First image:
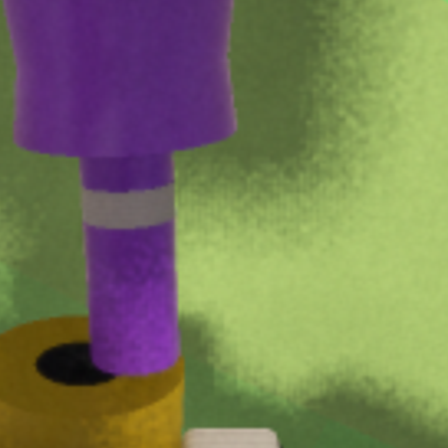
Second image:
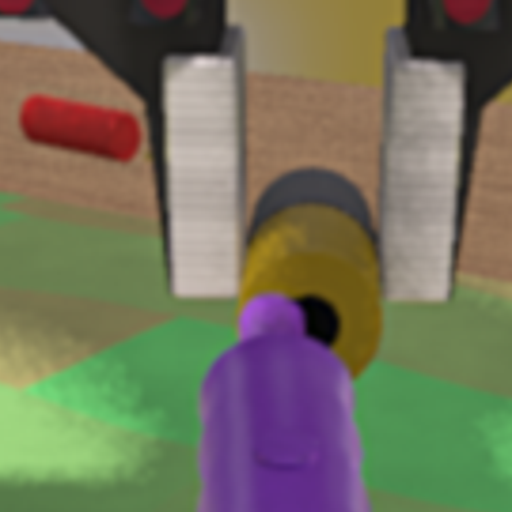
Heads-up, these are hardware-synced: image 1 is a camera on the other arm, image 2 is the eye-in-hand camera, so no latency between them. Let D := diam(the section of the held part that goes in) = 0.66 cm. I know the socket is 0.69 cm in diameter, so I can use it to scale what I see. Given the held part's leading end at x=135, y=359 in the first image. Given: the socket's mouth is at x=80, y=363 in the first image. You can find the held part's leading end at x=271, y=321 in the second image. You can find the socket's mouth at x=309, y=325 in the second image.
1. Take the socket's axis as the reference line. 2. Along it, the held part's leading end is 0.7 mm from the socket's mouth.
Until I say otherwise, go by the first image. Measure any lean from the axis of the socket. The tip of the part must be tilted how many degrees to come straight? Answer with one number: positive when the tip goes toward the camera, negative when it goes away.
-8°
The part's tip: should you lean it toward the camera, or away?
away
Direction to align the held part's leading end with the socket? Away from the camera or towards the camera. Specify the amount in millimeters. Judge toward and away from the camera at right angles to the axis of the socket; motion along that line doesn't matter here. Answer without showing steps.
Away, 0.5 mm
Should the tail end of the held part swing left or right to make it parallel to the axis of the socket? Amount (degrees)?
Right, 4°
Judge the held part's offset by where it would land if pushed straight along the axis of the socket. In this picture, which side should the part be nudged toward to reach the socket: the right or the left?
It should be nudged toward the left.
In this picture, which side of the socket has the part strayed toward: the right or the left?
It has strayed toward the right.
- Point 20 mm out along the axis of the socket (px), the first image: x=79, y=104
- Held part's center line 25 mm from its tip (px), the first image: x=119, y=9
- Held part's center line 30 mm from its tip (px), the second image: x=281, y=477
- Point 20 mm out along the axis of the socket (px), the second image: x=308, y=396
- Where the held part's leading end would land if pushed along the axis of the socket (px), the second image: x=271, y=319
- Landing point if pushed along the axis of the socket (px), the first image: x=135, y=367
